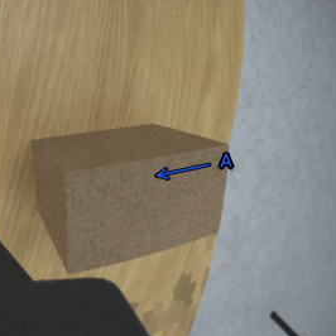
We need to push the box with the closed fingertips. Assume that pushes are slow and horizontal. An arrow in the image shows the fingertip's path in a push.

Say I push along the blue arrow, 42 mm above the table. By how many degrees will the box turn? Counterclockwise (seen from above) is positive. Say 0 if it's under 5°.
0
